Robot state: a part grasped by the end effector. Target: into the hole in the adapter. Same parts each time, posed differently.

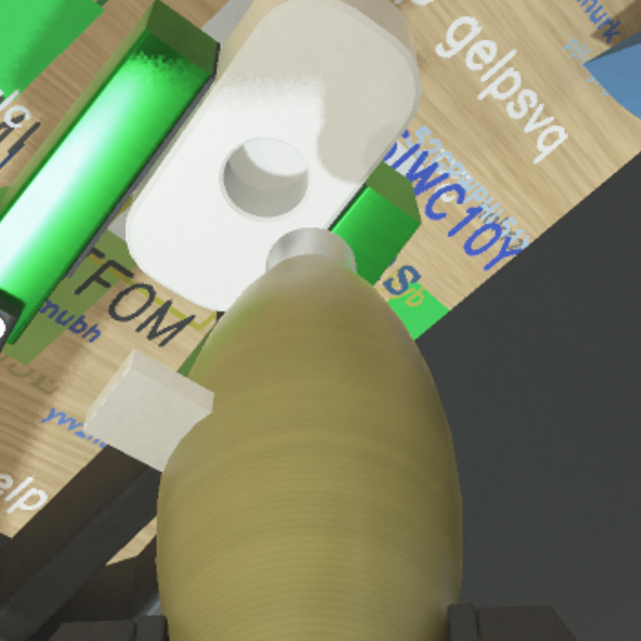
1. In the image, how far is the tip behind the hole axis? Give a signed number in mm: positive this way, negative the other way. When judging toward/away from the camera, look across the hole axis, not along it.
+0.9
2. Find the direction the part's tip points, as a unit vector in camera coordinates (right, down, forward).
[-0.03, -0.53, 0.85]
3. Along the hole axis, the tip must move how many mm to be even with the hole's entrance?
20.1 mm

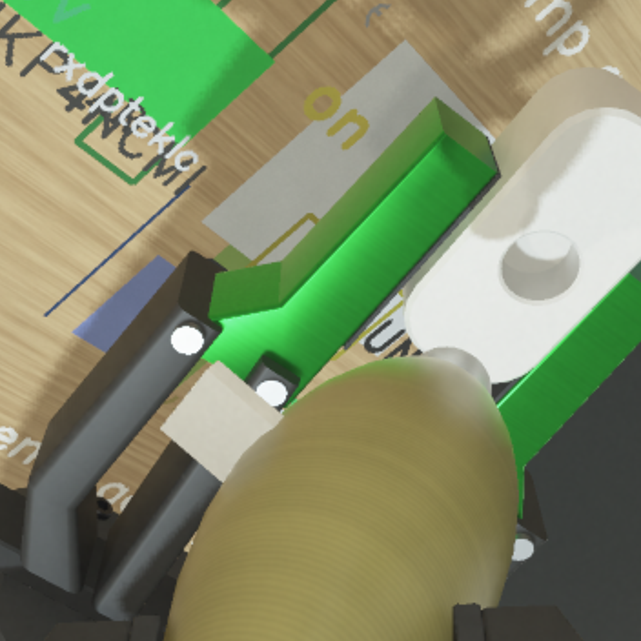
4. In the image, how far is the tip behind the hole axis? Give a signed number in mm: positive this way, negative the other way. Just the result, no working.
-3.3
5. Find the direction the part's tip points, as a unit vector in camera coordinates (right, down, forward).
[0.25, -0.28, 0.92]
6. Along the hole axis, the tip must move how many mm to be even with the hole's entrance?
29.5 mm
